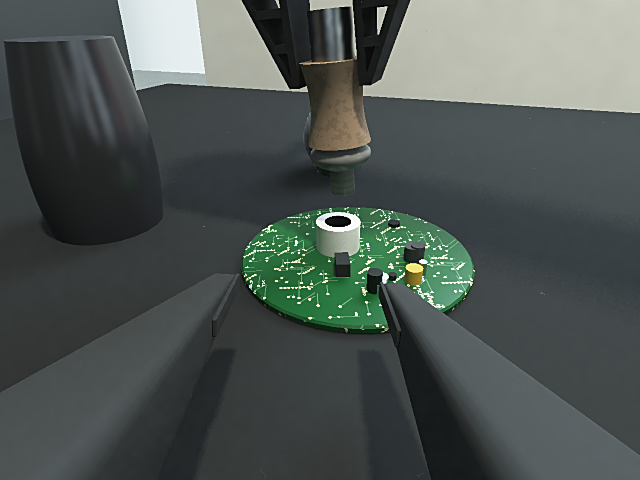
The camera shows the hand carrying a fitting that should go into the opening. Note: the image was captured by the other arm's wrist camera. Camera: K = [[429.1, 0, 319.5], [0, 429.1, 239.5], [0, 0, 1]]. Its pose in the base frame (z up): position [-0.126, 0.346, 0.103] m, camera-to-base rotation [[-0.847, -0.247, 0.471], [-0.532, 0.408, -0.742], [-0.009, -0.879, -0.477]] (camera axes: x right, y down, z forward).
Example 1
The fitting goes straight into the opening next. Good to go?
Not yet. Swing the fitting's back end 5° right, pivoting on its bottom. Shift the fitting 2 mm left and 5 mm towards the camera. Then push it straight in.
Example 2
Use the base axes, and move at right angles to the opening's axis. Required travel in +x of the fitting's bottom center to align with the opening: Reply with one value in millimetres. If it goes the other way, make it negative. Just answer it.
-1
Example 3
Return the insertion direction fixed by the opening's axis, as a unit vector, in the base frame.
[0.00, 0.00, -1.00]
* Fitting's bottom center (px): (343, 192)
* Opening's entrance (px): (338, 221)
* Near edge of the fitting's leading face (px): (343, 196)
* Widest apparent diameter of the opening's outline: 27 px
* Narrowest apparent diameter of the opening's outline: 12 px
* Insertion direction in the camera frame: [0.01, 0.88, 0.48]
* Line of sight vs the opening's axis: 64°
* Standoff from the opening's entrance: 12 mm
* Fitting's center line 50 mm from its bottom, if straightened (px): (345, 73)
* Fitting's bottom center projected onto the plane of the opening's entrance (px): (342, 216)
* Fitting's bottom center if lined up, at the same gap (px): (338, 196)
